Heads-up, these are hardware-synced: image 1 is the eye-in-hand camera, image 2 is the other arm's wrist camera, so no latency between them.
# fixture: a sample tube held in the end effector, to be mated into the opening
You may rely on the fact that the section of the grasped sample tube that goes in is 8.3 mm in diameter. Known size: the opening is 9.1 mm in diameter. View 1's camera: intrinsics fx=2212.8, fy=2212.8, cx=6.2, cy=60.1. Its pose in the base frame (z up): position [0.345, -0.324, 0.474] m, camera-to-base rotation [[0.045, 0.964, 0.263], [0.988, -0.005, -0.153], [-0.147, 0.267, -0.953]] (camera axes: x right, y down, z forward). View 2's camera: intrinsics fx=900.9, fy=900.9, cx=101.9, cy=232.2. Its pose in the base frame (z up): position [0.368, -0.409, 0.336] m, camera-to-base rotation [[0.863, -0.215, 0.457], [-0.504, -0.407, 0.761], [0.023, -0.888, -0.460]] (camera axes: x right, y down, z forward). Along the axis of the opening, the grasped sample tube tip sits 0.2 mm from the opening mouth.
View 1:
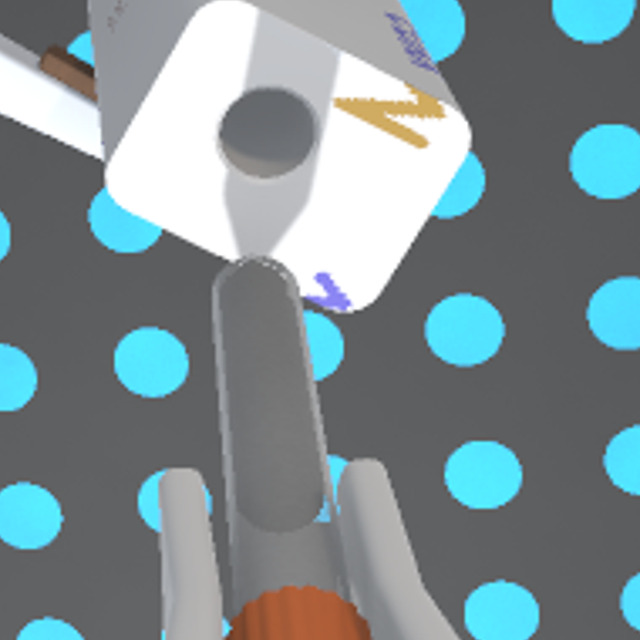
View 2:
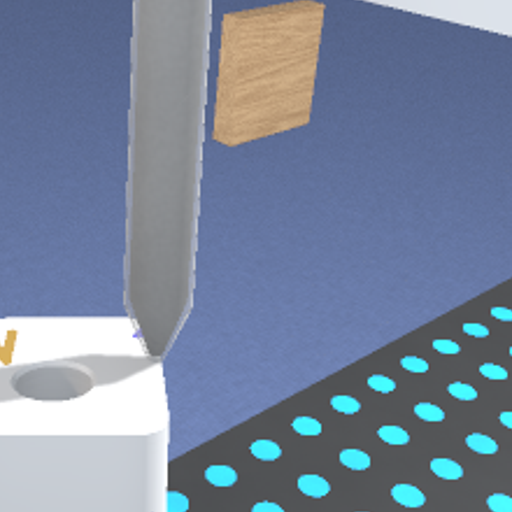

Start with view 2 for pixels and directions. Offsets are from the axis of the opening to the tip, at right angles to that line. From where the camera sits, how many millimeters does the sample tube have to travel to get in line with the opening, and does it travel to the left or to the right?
12.3 mm, to the left
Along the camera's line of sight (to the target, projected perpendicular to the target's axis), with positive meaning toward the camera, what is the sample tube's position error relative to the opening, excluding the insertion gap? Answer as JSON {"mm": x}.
{"mm": -5.2}
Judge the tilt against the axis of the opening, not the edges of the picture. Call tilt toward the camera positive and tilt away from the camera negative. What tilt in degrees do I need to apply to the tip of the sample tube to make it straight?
+3°
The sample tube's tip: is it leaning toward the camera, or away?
away
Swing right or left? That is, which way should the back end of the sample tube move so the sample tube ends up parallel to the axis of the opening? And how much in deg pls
1° left
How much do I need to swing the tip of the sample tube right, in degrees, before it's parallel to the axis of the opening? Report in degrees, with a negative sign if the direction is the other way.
1
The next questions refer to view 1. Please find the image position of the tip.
x=251, y=264
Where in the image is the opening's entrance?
x=267, y=135
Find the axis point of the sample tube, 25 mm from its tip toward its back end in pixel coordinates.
x=265, y=380
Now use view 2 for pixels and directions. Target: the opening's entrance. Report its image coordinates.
x=53, y=380
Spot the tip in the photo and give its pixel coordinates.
x=155, y=358
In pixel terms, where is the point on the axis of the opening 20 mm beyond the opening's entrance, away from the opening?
x=50, y=219
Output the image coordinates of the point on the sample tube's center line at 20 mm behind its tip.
x=162, y=206
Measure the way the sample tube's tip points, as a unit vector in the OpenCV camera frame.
[-0.02, 0.93, 0.37]
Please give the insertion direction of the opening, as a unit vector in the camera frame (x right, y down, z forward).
[0.00, 0.95, 0.32]
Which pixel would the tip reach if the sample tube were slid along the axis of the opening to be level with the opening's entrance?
x=155, y=359
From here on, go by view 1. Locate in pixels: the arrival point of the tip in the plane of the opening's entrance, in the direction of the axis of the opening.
x=251, y=263
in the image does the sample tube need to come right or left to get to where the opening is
right
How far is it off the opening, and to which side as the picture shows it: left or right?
4.8 mm to the left
